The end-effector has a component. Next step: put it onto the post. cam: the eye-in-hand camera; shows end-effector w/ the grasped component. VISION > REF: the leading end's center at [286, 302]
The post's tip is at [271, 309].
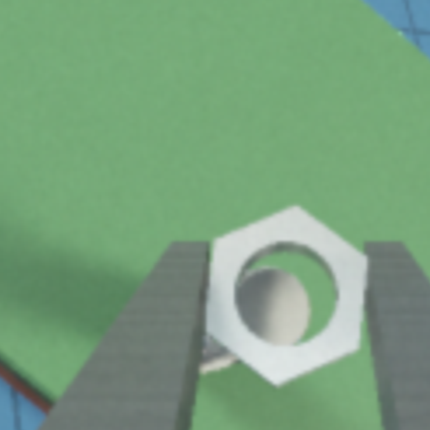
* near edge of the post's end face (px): [233, 322]
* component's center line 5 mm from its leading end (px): [286, 297]
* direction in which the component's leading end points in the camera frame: [0.00, 0.28, 0.96]
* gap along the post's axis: 5 mm
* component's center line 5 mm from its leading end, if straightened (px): [302, 296]
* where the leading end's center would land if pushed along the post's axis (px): [271, 307]

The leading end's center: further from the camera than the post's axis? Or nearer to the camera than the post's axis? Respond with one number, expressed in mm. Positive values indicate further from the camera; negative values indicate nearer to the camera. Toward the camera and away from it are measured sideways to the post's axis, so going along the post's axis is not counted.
0

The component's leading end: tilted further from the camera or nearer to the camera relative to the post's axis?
further
